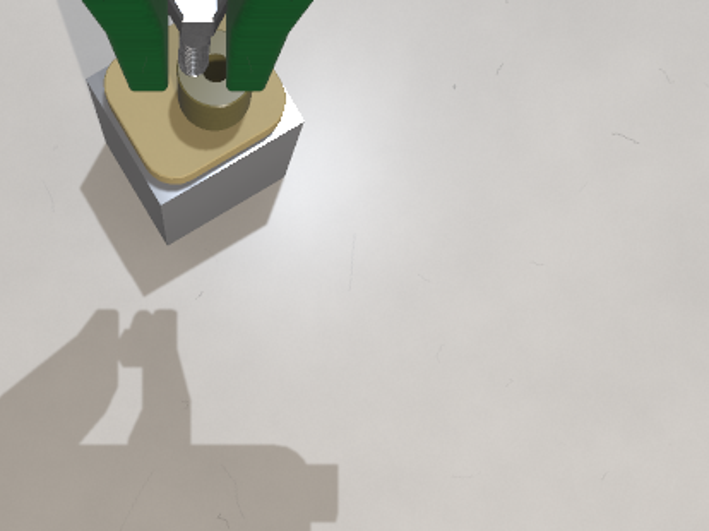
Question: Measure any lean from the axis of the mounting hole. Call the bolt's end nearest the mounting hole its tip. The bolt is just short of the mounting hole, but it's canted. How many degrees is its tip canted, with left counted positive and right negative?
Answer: +2°

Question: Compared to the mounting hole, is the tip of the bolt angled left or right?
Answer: Left.

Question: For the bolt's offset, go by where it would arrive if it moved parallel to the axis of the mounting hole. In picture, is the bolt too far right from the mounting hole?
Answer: No

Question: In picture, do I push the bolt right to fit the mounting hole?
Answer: Yes

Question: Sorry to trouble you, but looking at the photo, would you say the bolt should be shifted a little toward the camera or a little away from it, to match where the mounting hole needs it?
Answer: away

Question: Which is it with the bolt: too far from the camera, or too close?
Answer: Too close to the camera, 14 mm.
